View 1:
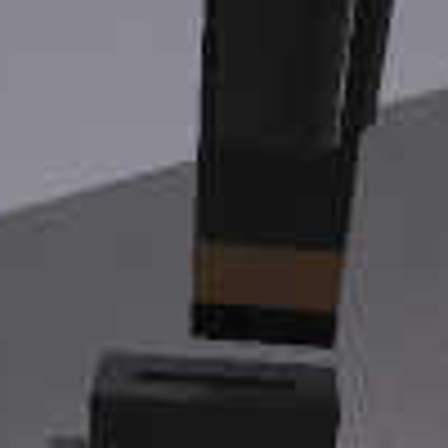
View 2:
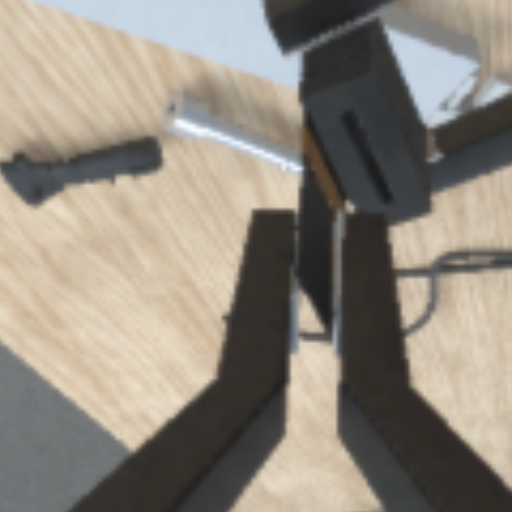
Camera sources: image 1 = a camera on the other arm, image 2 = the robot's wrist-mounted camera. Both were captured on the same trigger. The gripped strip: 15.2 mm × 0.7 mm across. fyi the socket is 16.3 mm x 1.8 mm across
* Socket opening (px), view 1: (217, 379)
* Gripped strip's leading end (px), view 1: (262, 342)
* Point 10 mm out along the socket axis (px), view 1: (222, 284)
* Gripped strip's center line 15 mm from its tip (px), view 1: (274, 195)
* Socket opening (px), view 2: (368, 159)
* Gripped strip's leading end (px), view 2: (325, 155)
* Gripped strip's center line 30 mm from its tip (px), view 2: (322, 301)
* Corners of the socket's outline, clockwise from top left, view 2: (340, 115), (352, 110), (395, 200), (383, 204)
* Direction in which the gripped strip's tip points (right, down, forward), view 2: [0.01, -0.74, 0.67]
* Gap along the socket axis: 2.4 mm
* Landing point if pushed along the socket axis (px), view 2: (326, 145)
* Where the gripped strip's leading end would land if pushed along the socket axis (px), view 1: (260, 363)

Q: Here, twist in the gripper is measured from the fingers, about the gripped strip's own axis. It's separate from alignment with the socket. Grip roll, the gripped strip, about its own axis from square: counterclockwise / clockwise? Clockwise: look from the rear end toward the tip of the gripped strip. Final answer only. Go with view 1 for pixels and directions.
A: Counterclockwise

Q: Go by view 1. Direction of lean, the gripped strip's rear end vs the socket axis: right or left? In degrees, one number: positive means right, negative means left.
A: 0

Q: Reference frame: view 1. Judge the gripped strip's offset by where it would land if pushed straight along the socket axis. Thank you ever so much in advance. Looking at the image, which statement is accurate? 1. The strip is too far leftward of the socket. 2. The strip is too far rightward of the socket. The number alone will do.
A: 2

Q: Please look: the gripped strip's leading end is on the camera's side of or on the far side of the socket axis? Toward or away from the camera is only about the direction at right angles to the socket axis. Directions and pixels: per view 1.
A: Far side
